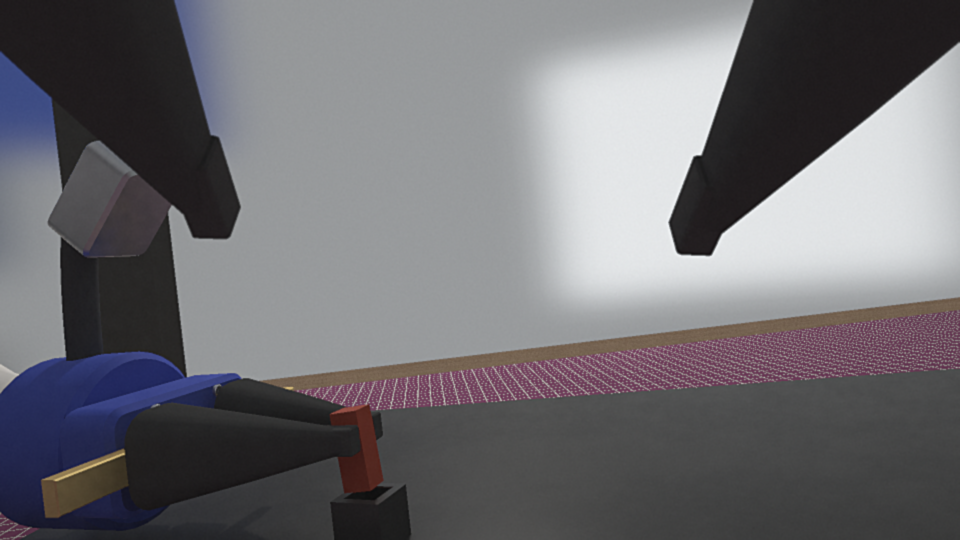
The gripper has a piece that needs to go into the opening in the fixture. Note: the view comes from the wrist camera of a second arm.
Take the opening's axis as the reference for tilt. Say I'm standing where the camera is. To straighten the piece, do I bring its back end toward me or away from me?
Toward
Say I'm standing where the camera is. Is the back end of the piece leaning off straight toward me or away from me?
Away
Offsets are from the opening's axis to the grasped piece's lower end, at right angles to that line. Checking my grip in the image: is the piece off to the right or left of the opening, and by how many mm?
Left, 1.4 mm
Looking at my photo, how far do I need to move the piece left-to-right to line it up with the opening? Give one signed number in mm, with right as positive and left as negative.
+1.4 mm
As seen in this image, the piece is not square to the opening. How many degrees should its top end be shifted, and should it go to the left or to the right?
4 degrees, to the right
